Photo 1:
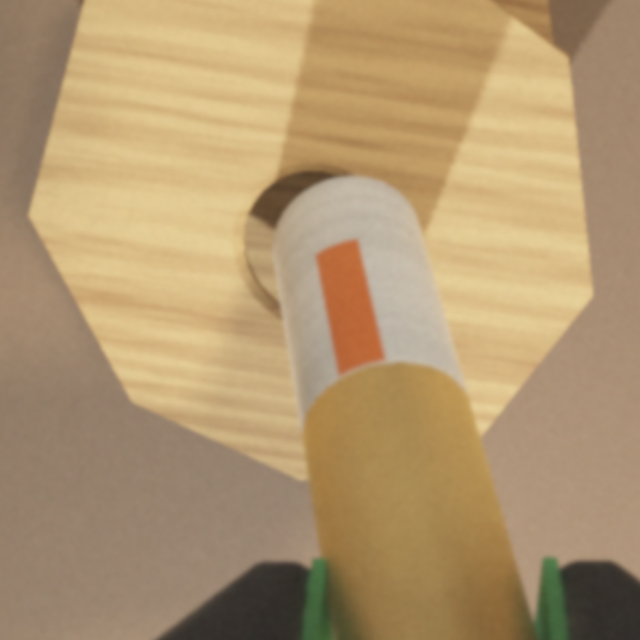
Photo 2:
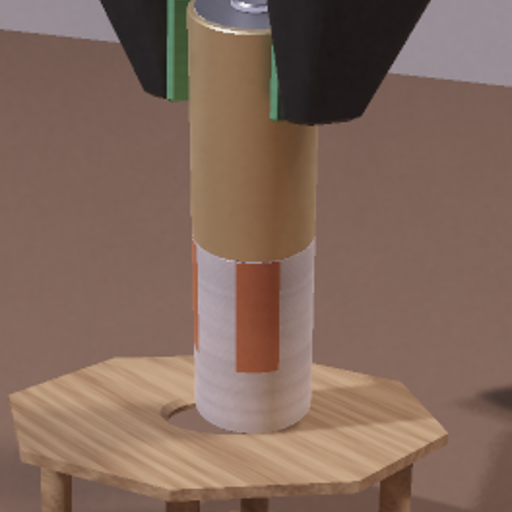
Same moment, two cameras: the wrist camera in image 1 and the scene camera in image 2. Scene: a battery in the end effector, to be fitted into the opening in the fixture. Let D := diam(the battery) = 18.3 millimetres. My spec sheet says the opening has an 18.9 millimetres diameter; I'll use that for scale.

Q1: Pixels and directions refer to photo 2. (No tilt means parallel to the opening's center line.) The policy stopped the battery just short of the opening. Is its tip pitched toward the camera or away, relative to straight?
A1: Its tip is pitched away from the camera.
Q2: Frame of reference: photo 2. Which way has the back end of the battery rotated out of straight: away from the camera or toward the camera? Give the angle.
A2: Toward the camera, 16.2°
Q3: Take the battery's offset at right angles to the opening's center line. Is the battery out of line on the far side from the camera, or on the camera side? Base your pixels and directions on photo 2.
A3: On the camera side, 2 mm.
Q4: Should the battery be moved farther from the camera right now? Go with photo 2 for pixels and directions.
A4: Yes
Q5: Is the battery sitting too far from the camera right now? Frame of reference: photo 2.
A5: No
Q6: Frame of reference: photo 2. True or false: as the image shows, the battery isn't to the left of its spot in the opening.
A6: True
